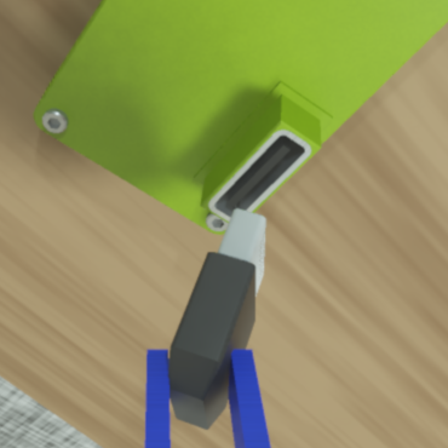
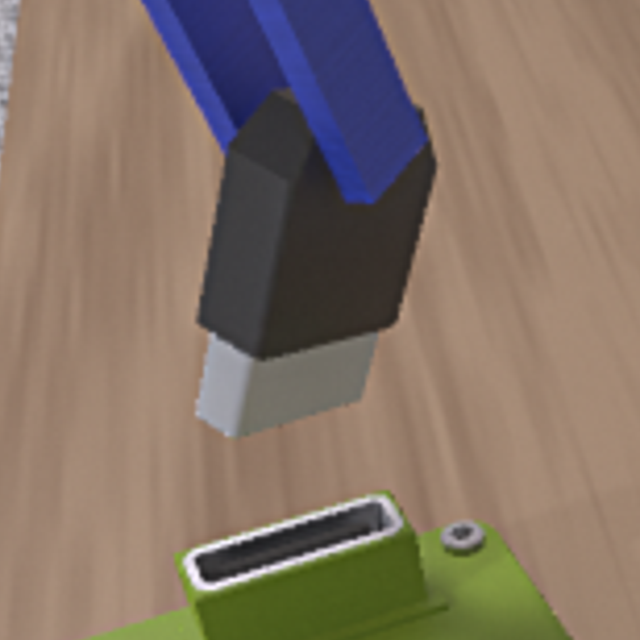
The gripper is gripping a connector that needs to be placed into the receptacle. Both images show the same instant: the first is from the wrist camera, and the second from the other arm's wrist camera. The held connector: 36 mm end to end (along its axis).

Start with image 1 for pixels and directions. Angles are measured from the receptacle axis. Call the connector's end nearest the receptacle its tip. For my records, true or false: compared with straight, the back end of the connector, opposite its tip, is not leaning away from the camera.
False
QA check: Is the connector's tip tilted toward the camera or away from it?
The tip is tilted 20° toward the camera.
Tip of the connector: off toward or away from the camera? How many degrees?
Toward, 20°
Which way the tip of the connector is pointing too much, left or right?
It points too much to the right.
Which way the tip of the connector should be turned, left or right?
It should be turned to the left.
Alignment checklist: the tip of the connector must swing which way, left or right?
left
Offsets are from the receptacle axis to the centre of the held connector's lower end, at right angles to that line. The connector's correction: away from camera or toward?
Toward the camera.
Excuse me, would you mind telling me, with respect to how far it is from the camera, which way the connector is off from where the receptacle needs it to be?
Too far from the camera
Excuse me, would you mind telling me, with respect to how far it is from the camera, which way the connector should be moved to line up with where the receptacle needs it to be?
Nearer the camera
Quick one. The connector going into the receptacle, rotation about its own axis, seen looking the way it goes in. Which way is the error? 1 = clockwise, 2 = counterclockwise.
2
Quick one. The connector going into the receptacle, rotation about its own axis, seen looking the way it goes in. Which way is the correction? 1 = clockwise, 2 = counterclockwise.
1
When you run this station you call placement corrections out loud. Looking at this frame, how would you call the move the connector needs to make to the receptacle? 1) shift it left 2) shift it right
2
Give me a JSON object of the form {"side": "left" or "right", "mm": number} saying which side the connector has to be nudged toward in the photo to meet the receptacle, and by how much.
{"side": "right", "mm": 1}
